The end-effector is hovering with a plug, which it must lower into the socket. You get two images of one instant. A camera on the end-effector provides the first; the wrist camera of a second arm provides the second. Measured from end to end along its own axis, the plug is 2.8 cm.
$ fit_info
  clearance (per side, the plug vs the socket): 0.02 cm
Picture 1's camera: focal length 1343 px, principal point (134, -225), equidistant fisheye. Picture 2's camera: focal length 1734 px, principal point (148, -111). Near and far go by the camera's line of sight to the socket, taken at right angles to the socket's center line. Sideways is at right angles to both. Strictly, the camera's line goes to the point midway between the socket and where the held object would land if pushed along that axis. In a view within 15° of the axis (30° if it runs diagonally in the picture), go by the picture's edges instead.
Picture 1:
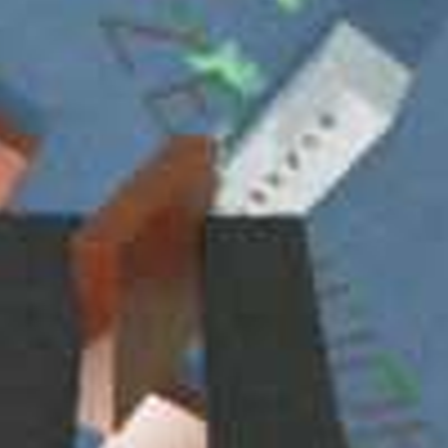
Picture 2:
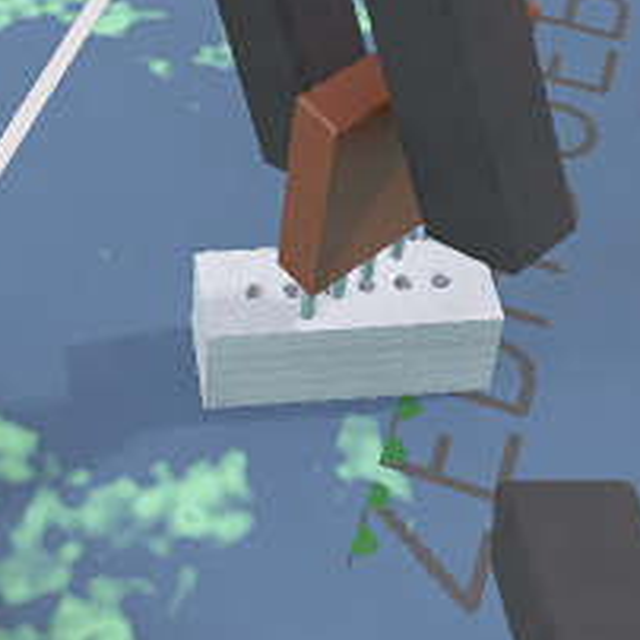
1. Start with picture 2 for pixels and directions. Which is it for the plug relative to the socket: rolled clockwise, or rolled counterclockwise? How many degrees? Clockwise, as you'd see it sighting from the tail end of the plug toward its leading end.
32° counterclockwise
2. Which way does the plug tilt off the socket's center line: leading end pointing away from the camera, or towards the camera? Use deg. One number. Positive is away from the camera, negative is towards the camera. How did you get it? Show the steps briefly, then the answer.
If it were straight, the plug would be seen about 42° from end-on
It's seen about 36° from end-on
Its tail end leans 42 - 36 = 6° towards the camera, so its leading end points away from the camera
Final answer: 6
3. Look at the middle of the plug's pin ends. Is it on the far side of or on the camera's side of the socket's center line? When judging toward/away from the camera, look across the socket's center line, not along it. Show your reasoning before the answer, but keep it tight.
Picture 2: leading end at (381, 263), socket at (347, 285)
Picture 1: leading end at (221, 195), socket at (283, 171)
Let g be the gap along the axis, d the offset away from picture 2's camera, and s the offset to the right in picture 2
s ≈ 2.8 mm
In picture 2 it looks 2.4 mm out along the axis: 0.65 g + 0.76 d - 0.01 s = 2.4
In picture 1 it looks -4.4 mm across the axis (right is positive): 0.88 d - 0.47 s = -4.4
Solving: g = 7.8 mm, d = -3.5 mm
Final answer: Camera's side
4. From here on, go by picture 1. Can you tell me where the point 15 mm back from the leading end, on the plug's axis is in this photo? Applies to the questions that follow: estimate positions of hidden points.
(158, 269)
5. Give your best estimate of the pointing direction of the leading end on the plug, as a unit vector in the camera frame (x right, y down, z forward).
[0.46, -0.23, 0.86]
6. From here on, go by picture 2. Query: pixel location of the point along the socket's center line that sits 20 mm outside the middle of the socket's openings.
(367, 132)
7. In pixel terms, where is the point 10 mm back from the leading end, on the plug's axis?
(394, 193)
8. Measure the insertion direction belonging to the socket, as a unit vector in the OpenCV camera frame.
[-0.02, 0.80, 0.60]
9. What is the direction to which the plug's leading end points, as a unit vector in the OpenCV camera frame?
[-0.02, 0.74, 0.67]
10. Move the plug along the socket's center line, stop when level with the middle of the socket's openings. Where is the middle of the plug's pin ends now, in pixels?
(372, 319)
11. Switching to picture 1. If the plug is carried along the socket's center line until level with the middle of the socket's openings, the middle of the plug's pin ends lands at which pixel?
(245, 157)
